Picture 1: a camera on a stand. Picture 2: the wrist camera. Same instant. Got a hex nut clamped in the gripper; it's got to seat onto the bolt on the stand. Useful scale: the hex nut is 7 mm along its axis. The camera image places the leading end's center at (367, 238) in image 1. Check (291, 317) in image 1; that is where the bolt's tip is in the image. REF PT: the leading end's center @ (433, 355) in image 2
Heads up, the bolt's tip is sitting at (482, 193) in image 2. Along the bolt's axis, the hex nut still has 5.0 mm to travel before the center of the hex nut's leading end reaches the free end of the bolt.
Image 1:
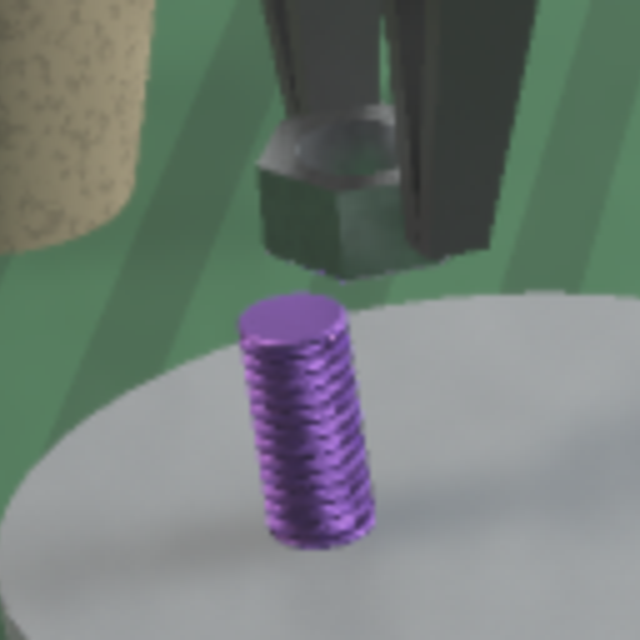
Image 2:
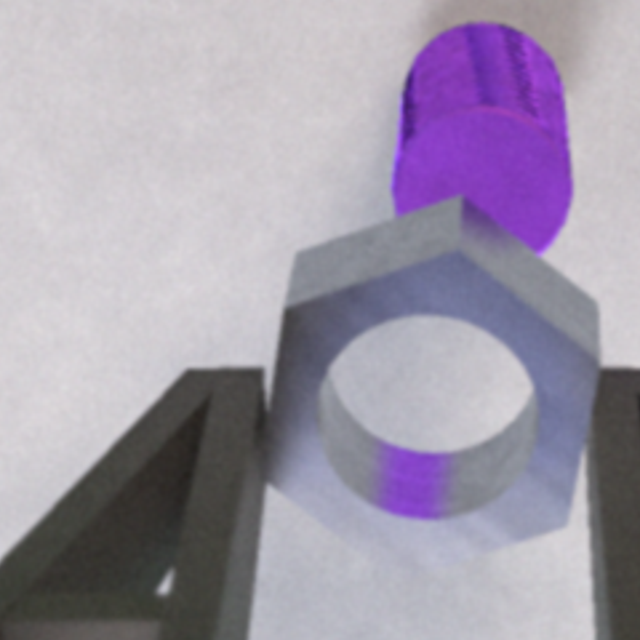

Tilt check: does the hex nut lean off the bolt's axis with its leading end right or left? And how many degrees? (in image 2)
Right, 1 degree
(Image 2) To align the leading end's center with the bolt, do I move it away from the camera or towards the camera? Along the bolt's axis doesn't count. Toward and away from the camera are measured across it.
Towards
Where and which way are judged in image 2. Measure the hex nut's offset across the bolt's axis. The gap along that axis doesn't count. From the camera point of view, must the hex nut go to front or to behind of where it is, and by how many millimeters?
To front, 5.7 mm
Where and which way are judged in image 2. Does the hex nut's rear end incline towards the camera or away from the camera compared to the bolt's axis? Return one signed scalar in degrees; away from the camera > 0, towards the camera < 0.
3
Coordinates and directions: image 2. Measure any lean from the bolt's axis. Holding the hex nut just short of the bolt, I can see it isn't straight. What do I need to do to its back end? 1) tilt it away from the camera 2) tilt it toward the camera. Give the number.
2
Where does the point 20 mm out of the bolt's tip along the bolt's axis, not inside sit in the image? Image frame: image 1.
(250, 49)
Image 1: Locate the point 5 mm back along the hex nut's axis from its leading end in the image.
(362, 171)
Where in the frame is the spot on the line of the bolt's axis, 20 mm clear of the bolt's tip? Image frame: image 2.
(481, 343)
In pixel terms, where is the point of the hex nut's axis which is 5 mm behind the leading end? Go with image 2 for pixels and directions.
(429, 402)
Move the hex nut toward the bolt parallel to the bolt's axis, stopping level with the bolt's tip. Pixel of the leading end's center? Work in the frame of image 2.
(435, 318)
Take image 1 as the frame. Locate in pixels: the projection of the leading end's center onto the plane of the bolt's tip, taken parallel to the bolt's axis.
(376, 304)
